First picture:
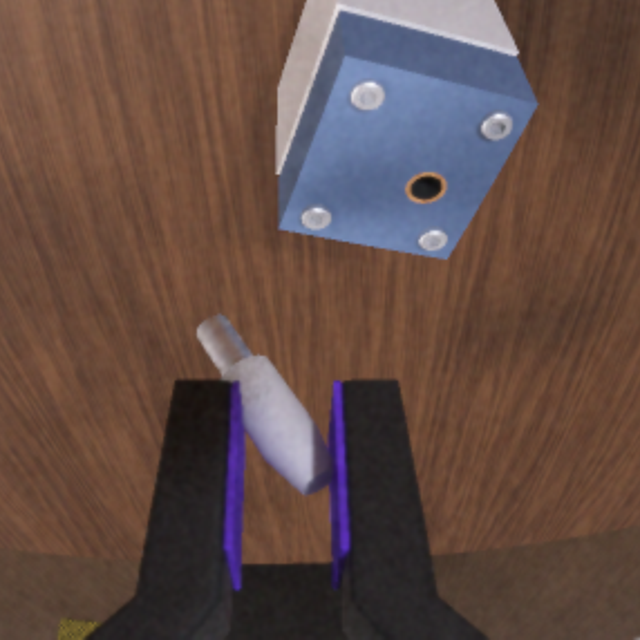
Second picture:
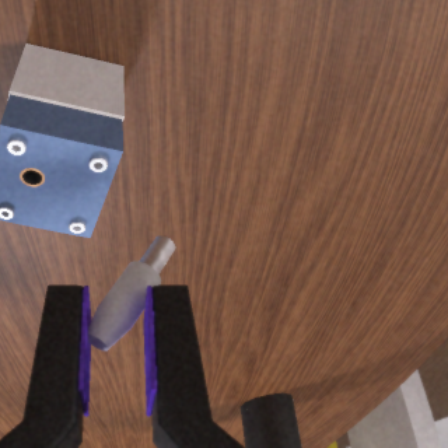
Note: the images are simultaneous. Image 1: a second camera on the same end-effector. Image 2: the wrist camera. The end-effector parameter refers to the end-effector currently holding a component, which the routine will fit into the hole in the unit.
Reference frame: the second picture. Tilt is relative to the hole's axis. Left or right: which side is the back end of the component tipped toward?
Left
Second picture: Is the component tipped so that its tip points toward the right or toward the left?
Its tip points toward the right.
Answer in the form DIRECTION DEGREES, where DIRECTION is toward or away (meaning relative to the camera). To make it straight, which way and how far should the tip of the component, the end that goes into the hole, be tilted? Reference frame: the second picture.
away 3
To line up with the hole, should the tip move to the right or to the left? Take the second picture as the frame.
left
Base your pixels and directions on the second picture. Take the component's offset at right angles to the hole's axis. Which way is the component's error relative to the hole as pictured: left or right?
Right
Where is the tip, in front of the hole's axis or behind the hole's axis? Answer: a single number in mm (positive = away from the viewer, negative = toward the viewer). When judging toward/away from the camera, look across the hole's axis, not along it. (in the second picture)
-7
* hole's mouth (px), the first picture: [426, 187]
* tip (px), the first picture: [210, 324]
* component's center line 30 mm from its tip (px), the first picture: [314, 475]
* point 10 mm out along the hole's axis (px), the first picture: [434, 228]
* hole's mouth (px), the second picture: [32, 177]
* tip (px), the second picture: [166, 241]
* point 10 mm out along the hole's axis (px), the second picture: [27, 202]
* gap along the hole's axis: 26 mm
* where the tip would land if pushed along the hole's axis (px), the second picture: [159, 167]
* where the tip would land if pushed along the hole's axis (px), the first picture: [220, 205]
